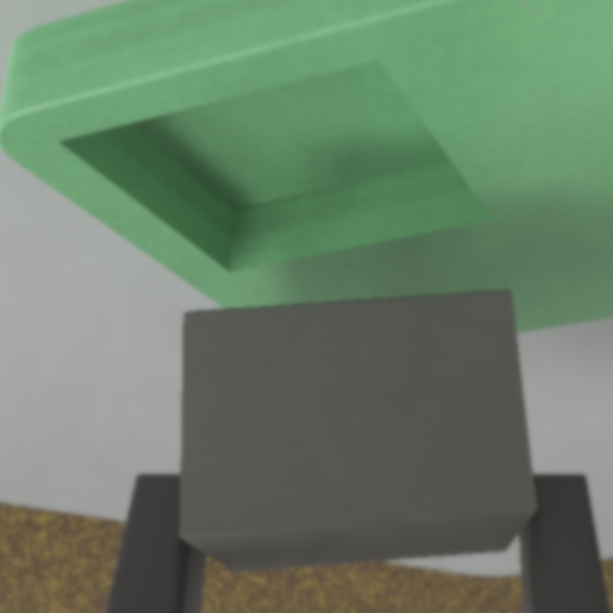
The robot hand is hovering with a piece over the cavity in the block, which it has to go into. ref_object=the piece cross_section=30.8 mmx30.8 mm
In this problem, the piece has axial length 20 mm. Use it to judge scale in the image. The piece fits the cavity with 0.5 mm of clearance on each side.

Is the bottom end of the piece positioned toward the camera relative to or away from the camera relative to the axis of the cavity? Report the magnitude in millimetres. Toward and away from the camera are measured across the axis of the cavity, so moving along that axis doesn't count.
away, 15.1 mm

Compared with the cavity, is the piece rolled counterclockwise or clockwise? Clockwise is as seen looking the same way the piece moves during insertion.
clockwise

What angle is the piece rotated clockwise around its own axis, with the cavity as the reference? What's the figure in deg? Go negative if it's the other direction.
21

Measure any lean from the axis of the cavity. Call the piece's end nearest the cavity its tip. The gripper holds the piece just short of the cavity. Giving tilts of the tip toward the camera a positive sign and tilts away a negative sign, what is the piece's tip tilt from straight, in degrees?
+5°

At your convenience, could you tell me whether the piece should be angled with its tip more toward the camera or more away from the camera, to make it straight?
Away

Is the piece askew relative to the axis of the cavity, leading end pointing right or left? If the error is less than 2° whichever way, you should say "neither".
left

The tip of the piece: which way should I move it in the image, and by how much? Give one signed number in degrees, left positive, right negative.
-3°

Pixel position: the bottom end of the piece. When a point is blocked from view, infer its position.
(355, 344)

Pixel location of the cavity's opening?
(291, 183)

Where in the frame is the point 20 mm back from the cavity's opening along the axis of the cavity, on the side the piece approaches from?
(287, 377)

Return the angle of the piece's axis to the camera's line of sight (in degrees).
74°

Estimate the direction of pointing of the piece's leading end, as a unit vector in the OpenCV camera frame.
[-0.07, -0.90, 0.42]

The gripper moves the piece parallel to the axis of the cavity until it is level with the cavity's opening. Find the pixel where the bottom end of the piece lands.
(354, 249)
